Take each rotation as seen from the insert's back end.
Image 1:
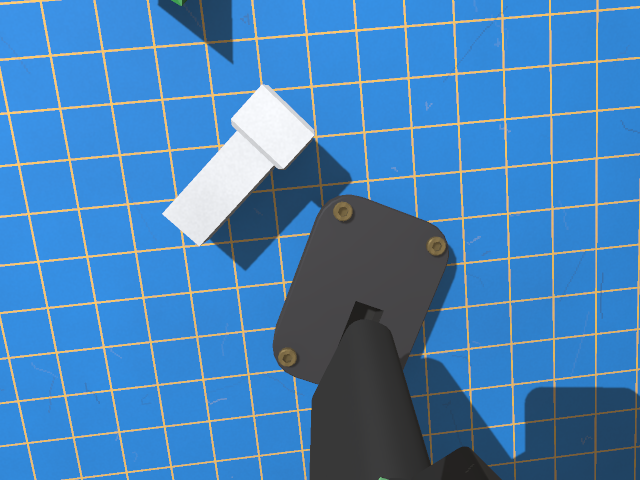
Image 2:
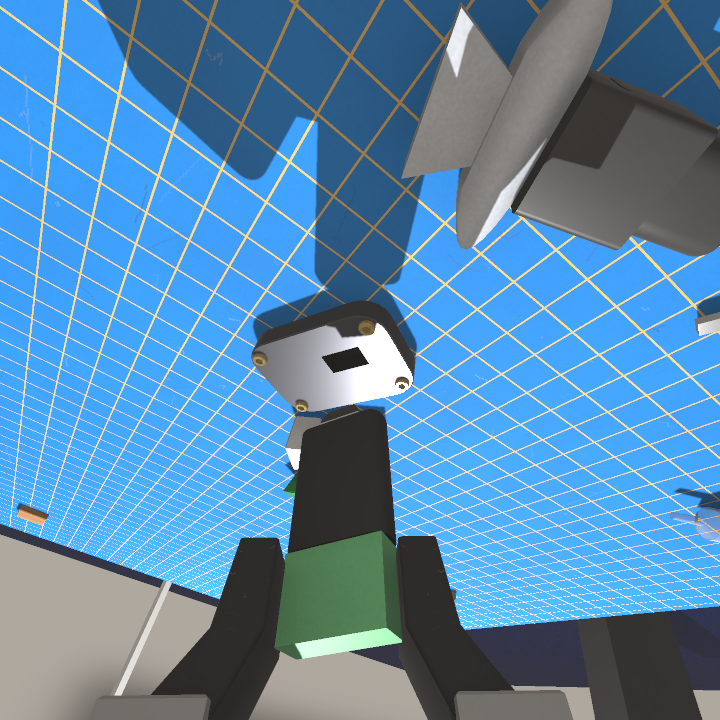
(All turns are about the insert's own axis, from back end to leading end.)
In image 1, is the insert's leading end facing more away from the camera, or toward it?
Away

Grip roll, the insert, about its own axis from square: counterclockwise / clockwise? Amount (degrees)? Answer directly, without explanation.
Counterclockwise, 25°

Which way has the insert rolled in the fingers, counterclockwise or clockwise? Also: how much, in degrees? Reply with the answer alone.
Counterclockwise, 25°
